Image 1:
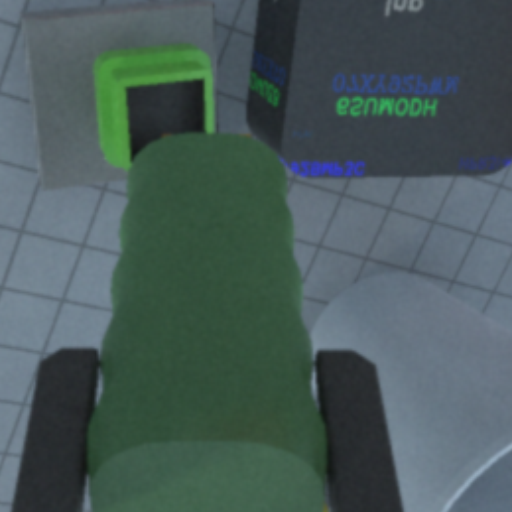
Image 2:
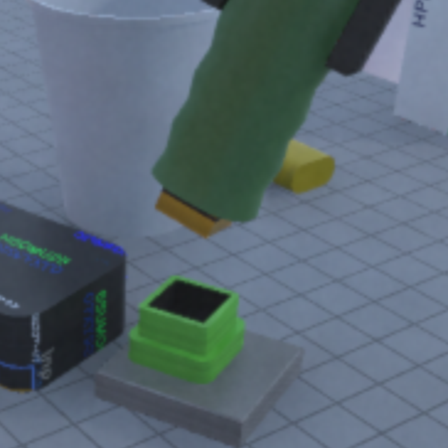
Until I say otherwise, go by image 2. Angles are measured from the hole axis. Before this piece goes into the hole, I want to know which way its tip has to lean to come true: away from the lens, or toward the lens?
Away from the lens
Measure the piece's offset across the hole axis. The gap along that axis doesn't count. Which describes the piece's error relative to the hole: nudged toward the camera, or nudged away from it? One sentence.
It's nudged away from the camera.
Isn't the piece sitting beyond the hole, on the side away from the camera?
Yes
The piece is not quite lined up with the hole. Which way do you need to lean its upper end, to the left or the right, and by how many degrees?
To the left, 21°
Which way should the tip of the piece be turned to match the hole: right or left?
Right
